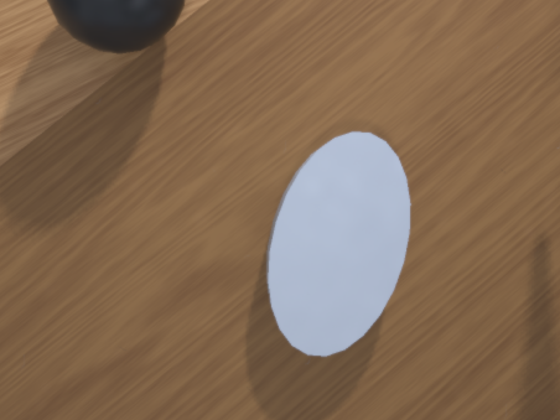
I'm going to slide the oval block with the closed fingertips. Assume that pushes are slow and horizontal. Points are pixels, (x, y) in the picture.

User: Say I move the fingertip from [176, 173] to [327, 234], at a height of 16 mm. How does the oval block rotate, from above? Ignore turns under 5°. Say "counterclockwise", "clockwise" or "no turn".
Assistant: no turn

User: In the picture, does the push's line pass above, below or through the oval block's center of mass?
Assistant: Through it

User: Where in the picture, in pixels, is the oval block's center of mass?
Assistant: [335, 239]

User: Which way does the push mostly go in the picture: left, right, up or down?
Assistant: right
